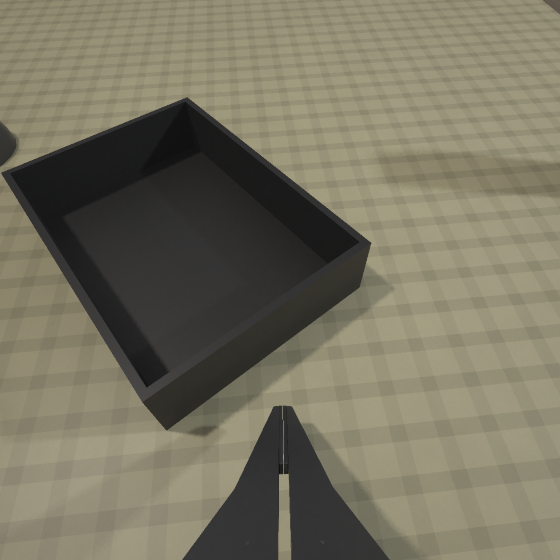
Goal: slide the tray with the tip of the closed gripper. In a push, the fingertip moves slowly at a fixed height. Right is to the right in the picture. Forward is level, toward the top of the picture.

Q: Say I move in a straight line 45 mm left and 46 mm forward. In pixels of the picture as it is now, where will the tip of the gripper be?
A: [190, 315]

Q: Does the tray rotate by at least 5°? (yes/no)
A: yes

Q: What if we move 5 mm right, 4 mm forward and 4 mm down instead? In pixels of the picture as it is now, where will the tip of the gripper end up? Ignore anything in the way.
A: [295, 403]

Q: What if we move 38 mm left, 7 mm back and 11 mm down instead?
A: [195, 433]

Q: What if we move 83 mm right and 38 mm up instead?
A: [525, 372]

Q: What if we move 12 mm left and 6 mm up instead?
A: [252, 405]

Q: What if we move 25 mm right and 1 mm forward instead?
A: [343, 406]
